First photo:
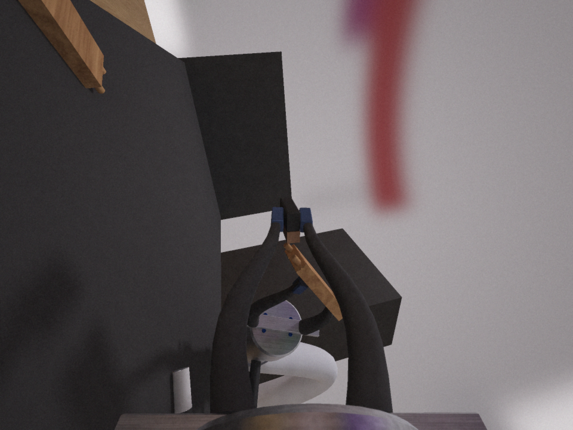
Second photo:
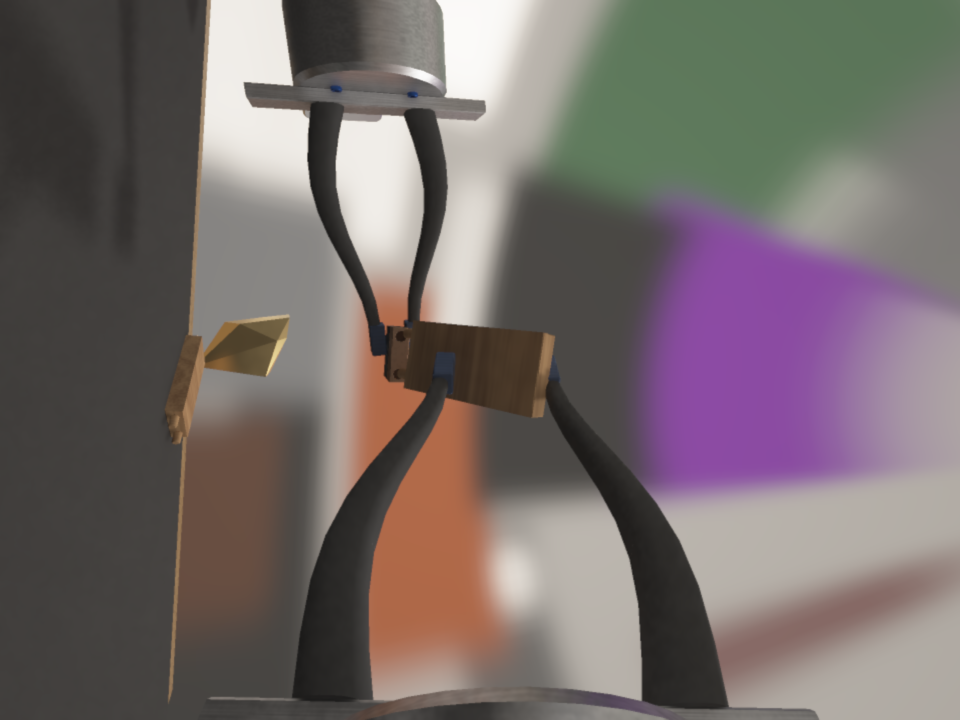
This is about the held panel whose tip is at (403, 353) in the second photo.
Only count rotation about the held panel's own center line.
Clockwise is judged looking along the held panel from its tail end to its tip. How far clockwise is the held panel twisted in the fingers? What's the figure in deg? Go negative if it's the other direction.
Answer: 12

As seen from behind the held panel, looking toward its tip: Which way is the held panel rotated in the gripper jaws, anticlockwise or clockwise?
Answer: clockwise

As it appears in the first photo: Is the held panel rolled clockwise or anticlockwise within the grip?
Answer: anticlockwise
